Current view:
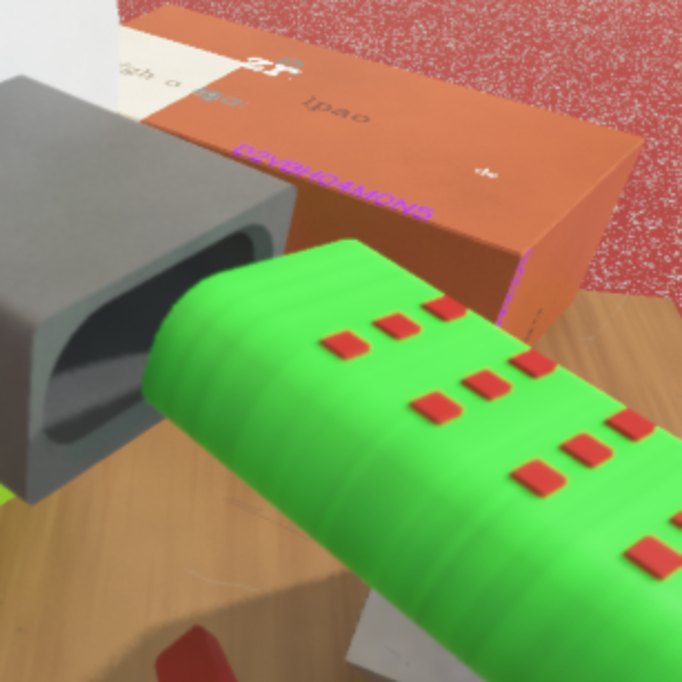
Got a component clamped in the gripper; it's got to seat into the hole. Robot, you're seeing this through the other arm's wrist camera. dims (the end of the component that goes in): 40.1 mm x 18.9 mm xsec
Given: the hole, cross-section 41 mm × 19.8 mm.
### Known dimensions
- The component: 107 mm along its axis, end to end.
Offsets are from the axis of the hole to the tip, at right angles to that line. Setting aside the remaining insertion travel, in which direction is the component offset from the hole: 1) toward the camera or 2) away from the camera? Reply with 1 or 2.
2
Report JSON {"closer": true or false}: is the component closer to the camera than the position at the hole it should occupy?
{"closer": false}
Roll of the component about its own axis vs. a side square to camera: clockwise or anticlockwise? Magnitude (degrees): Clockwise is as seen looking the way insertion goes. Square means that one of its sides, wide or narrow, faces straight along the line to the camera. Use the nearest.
31° anticlockwise
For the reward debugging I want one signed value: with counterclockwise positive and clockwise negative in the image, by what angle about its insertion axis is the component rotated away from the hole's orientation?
-9°
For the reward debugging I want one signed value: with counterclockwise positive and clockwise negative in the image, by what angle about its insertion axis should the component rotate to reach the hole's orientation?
9°
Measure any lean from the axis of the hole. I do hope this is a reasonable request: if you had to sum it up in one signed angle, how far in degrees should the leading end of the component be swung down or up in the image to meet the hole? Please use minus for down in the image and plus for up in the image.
-8°
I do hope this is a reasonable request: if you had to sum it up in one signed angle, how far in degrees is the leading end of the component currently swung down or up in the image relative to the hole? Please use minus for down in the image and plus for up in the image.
+8°
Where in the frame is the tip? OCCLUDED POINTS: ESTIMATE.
(256, 319)
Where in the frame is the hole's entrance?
(165, 342)
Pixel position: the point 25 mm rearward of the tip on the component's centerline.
(414, 433)
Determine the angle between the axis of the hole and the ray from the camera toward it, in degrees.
62
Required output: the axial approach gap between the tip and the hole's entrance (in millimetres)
6.6
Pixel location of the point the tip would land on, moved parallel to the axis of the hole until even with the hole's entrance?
(214, 299)
